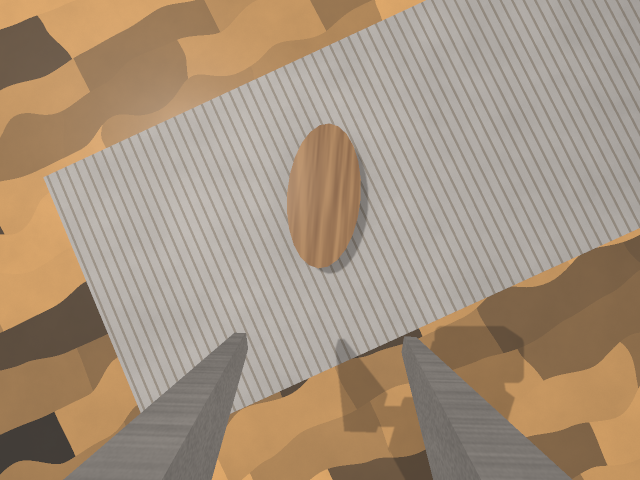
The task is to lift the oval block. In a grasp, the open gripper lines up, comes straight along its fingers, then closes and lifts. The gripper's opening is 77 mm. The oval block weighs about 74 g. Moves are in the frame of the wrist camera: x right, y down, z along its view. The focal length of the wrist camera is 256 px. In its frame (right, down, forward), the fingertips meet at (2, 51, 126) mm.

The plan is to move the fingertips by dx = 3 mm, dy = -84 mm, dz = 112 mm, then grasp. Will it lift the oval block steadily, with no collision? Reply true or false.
true
